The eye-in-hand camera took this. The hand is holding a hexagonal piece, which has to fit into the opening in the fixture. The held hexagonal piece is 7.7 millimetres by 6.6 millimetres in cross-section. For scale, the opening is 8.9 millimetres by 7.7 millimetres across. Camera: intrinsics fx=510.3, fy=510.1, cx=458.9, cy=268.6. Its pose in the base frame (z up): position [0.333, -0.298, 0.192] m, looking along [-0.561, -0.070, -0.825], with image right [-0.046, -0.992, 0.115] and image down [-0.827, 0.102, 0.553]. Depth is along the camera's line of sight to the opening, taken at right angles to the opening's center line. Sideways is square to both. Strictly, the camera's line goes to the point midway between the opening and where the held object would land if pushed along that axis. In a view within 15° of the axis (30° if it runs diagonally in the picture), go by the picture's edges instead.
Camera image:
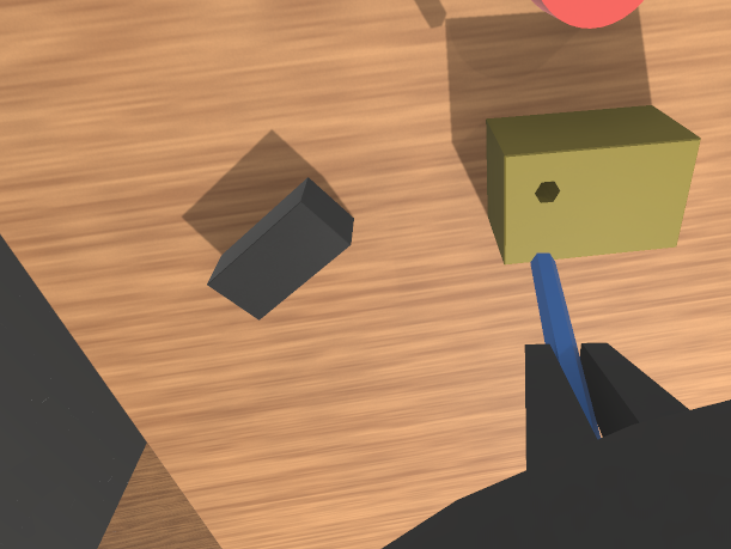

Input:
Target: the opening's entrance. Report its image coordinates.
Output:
(547, 192)

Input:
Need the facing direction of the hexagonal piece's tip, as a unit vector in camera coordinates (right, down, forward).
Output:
[0.02, -0.55, 0.83]

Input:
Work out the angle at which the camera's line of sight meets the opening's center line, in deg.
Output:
30.0°

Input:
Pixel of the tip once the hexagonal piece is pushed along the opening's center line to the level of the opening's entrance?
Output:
(523, 220)

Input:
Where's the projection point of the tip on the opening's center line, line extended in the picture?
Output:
(570, 230)

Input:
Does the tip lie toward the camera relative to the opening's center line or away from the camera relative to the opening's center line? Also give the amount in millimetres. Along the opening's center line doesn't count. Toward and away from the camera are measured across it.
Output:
Away, 6 mm

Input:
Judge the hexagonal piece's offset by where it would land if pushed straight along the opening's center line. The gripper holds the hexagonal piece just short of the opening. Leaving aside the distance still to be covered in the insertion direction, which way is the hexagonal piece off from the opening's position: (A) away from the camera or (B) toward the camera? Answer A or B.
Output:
A

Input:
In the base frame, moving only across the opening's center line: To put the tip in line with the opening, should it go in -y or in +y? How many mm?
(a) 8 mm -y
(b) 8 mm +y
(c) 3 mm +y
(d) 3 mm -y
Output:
a

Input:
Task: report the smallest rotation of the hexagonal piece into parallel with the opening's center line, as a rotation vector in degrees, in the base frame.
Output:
[8, -1, 0]

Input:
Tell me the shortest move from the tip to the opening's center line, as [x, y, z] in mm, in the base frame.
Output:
[10.2, -7.9, 0.0]

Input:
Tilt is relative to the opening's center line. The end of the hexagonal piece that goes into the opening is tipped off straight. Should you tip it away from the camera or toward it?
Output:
toward

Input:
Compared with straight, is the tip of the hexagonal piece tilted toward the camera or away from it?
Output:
The tip is tilted 4.0° away from the camera.

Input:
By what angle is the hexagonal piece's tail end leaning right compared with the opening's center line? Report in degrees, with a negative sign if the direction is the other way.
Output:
-6.4
